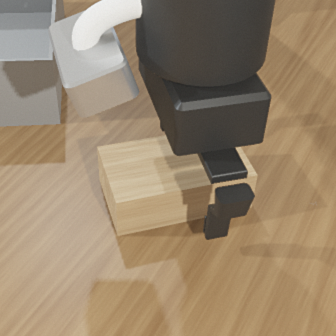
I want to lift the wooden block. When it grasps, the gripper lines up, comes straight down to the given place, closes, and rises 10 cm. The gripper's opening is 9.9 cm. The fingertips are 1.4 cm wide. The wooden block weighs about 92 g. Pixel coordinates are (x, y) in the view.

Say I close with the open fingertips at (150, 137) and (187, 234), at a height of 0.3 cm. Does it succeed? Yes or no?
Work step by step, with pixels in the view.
Way in: clear.
The fingers overlap it by 2.7 cm from their tips.
Width at the pads: 5.3 cm
Once gripped, the pads press on it head-on.
Weight: about 92 g
Center of mass: (175, 177), 0.3 cm horizontally from the middle of where it's gripped
The pads can hold that.
Answer: Yes
